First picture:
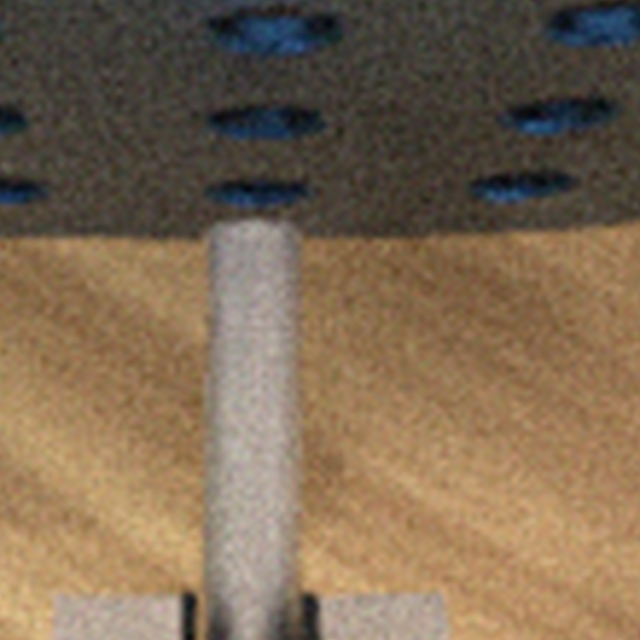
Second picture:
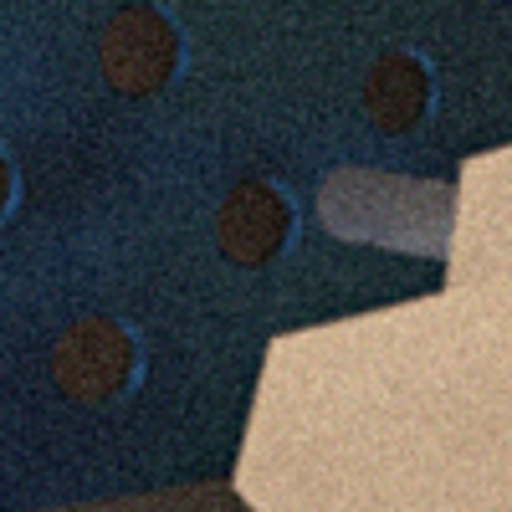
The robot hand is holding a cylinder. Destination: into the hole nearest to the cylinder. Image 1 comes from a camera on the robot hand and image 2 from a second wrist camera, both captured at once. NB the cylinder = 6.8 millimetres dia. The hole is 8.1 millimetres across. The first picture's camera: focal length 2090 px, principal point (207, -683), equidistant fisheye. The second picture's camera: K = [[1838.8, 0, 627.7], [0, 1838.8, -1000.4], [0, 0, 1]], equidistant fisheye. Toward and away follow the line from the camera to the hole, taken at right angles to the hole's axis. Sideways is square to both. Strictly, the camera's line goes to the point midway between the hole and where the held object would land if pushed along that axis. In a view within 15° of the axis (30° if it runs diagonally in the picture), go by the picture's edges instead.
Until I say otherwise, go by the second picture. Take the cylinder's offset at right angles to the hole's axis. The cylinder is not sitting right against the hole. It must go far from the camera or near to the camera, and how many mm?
Near to the camera, by 3.9 mm.
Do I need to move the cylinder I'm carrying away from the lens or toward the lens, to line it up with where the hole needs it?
I need to move it toward the lens.
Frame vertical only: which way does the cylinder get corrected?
Toward the bottom
